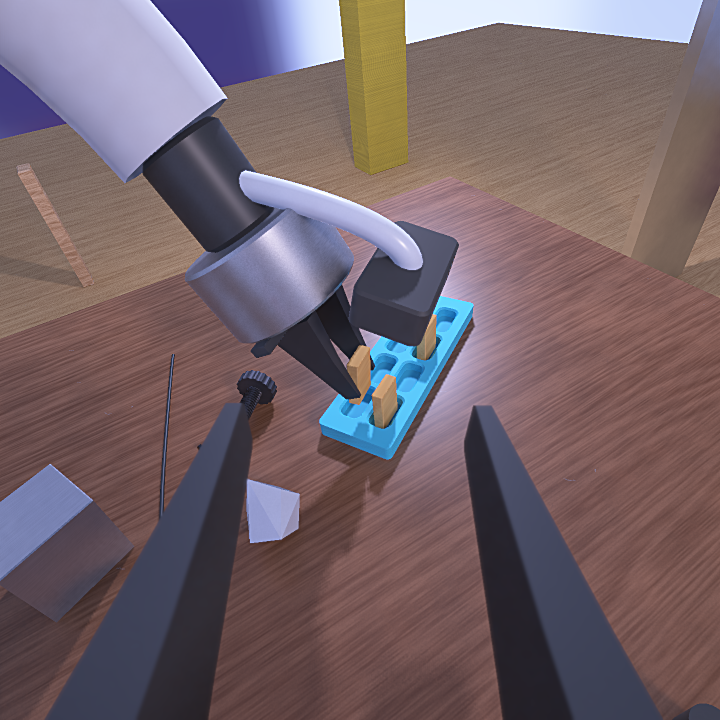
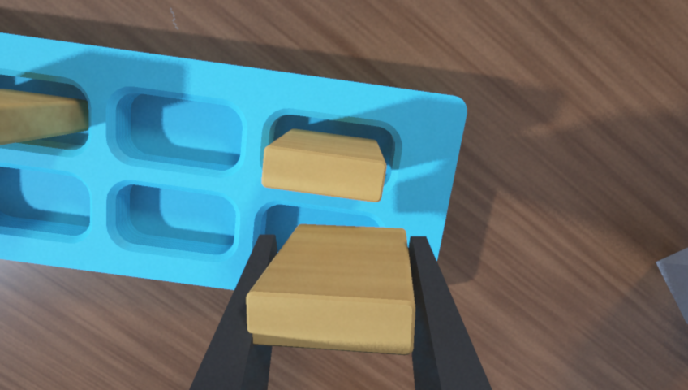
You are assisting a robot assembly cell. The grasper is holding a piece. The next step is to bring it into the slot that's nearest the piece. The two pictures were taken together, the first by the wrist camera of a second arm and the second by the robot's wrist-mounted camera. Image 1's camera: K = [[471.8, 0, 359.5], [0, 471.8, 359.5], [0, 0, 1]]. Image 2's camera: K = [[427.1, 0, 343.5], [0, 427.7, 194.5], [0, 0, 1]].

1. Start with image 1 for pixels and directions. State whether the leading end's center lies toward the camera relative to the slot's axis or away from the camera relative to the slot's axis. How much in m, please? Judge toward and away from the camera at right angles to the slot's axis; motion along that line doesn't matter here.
Toward, 0.0098 m

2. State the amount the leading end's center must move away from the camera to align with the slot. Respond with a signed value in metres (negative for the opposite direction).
0.0098

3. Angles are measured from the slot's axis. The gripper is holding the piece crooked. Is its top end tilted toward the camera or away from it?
away

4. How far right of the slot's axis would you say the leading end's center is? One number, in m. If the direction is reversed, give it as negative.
0.0020

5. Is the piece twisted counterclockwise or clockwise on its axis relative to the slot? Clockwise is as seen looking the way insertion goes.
Counterclockwise

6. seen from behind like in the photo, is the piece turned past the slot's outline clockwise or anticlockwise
anticlockwise
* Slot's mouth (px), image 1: (358, 400)
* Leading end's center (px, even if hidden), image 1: (360, 393)
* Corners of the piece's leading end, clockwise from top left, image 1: (361, 382), (370, 384), (359, 405), (349, 402)
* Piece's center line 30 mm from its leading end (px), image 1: (358, 358)
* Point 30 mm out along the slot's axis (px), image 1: (354, 370)
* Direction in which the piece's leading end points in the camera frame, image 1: [0.03, 0.78, 0.63]
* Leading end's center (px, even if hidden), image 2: (350, 243)
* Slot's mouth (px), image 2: (319, 241)
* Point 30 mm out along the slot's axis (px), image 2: (306, 301)
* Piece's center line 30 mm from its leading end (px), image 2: (331, 315)
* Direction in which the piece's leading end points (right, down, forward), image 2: [0.11, -0.22, 0.97]
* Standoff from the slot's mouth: 0.0172 m
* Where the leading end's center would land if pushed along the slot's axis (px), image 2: (351, 218)
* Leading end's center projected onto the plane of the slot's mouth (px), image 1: (362, 410)

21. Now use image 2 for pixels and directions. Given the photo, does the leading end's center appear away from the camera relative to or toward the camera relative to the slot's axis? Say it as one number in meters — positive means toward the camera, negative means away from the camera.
0.0070

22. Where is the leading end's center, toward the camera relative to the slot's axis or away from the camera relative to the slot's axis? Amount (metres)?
Toward, 0.0070 m
